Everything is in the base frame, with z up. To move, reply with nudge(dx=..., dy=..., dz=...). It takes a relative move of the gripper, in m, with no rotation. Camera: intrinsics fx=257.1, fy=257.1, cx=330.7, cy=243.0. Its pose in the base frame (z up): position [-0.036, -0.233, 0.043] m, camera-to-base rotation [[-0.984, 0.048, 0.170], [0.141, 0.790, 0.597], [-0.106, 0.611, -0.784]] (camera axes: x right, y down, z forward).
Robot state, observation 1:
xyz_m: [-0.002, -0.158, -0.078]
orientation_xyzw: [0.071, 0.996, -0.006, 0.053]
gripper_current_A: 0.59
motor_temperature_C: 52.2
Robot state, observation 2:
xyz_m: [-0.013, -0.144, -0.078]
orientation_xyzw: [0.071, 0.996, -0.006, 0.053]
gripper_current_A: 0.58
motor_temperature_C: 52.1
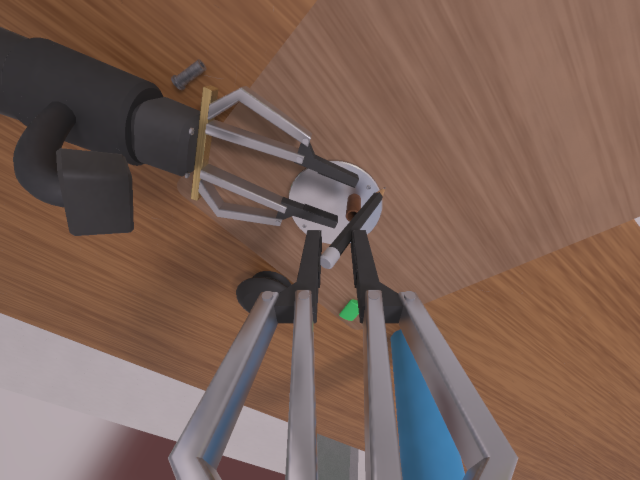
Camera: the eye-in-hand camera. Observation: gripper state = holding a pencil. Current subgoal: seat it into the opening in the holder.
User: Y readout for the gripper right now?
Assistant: -0.144
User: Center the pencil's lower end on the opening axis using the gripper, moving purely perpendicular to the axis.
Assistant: nudge(dx=0.029, dy=0.031, dz=0.000)
